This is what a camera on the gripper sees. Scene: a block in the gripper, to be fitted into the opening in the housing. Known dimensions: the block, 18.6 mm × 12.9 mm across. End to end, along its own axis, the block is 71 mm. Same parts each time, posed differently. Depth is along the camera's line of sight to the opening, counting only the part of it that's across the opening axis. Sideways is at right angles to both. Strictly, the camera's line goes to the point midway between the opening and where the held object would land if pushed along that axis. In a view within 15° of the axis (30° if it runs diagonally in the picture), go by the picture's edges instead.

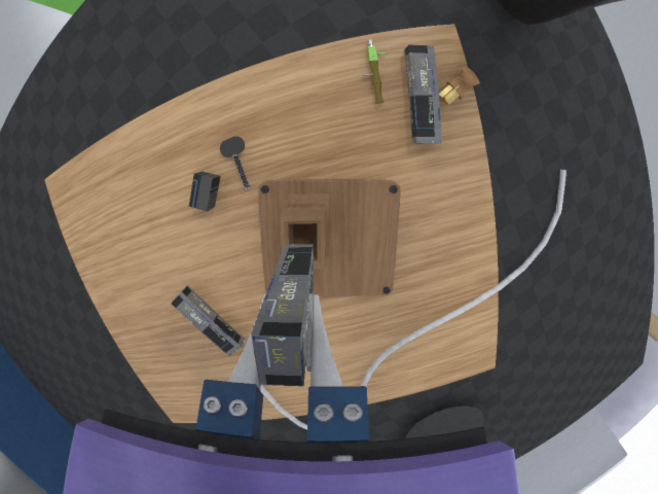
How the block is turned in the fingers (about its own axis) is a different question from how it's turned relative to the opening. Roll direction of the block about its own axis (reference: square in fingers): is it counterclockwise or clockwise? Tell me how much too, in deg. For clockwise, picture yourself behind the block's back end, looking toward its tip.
0 degrees
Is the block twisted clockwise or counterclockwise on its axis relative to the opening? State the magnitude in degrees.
0 degrees
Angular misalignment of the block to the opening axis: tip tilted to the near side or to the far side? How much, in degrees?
0 degrees
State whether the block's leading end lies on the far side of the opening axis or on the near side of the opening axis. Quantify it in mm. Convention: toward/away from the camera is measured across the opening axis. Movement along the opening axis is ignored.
Far side, 4 mm
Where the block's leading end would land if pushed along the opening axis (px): (302, 250)

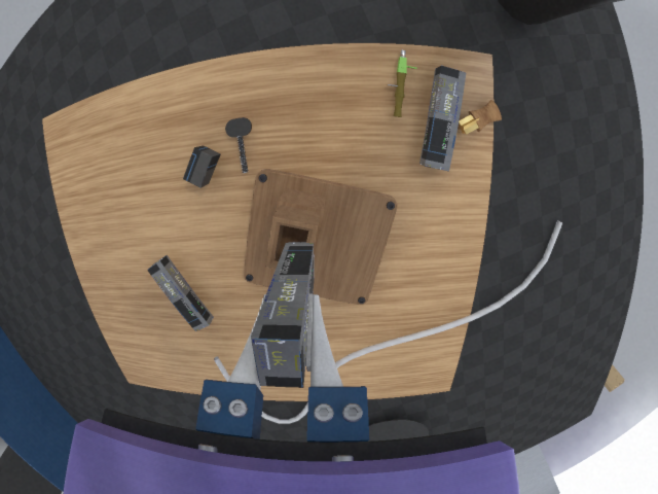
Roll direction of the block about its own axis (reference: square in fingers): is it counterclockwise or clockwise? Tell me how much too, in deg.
0 degrees
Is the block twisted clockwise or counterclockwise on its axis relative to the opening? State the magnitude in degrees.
Counterclockwise, 12 degrees
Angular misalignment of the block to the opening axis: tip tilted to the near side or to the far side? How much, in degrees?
Far side, 2 degrees
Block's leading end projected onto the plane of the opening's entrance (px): (303, 249)

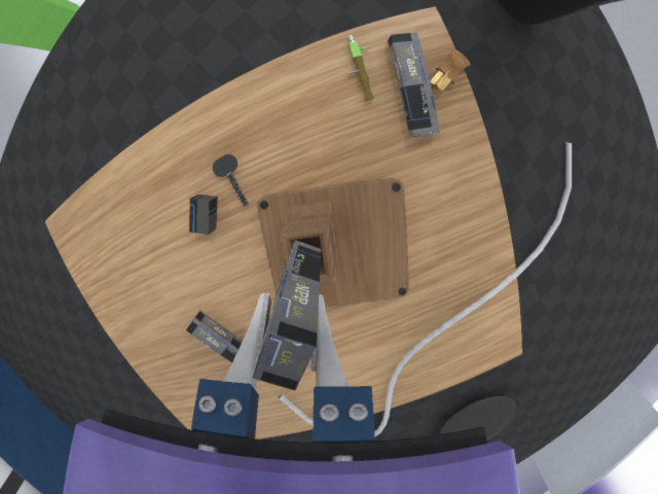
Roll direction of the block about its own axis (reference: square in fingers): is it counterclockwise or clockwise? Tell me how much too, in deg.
Clockwise, 21 degrees
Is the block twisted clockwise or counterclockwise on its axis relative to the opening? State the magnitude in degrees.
Clockwise, 29 degrees
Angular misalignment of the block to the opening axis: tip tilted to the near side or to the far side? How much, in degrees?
Near side, 1 degree
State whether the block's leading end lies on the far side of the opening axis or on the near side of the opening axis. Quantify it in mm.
Near side, 1 mm
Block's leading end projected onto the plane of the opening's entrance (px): (302, 255)

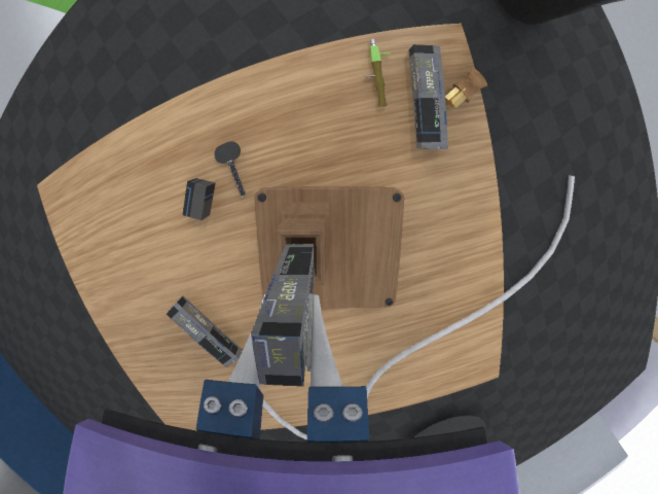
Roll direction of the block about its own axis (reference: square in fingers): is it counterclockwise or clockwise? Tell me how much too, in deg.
0 degrees
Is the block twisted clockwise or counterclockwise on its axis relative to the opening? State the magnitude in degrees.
0 degrees
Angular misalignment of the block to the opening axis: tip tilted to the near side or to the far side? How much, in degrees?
0 degrees
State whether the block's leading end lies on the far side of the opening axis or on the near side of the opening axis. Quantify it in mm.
0 mm
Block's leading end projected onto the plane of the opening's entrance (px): (301, 258)

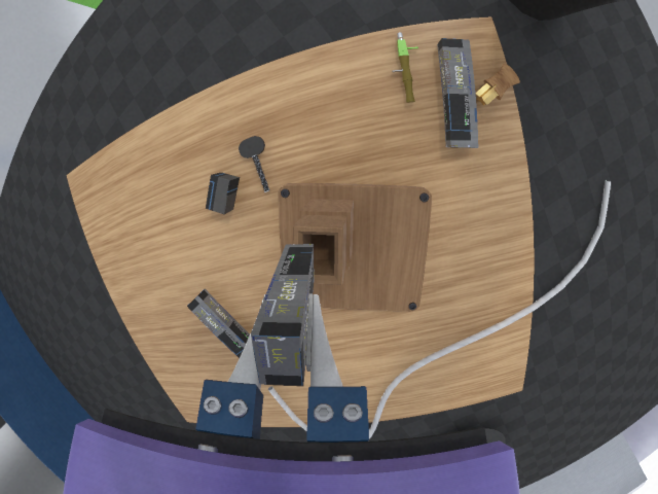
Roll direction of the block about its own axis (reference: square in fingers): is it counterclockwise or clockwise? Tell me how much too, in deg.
0 degrees
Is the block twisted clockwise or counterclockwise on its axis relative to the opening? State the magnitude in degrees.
0 degrees
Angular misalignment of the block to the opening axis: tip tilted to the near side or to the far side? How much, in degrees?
Far side, 3 degrees
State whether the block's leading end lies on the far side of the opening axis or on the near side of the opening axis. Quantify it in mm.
Far side, 6 mm
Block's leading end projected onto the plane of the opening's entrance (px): (301, 260)

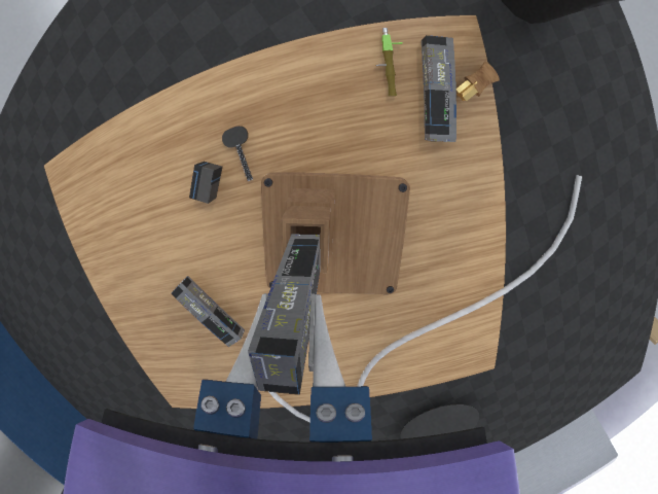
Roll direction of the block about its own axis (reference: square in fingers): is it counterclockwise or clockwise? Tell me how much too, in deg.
0 degrees
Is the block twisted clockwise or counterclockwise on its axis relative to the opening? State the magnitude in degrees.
Counterclockwise, 2 degrees
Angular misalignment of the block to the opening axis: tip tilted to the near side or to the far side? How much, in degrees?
Near side, 5 degrees
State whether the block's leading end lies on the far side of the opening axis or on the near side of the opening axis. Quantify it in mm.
Near side, 2 mm
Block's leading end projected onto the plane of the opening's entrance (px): (308, 243)

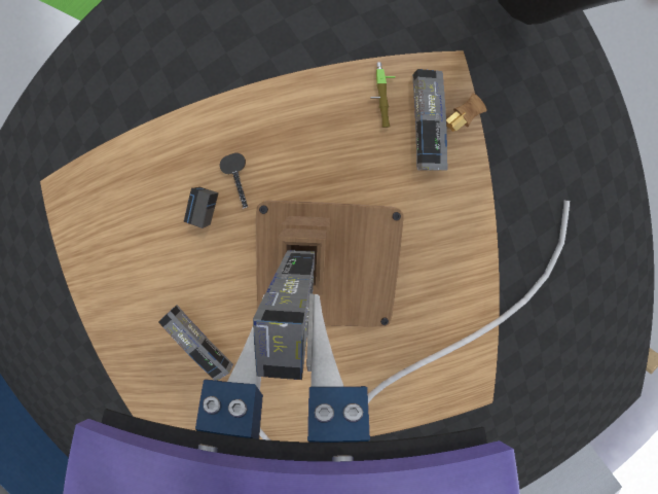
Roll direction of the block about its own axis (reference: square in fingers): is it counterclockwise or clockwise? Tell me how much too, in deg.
Clockwise, 3 degrees
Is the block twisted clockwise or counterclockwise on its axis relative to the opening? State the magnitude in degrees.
0 degrees
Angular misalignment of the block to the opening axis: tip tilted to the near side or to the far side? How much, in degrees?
0 degrees
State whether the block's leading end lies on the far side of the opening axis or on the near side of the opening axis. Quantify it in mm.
0 mm
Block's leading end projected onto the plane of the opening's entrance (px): (301, 267)
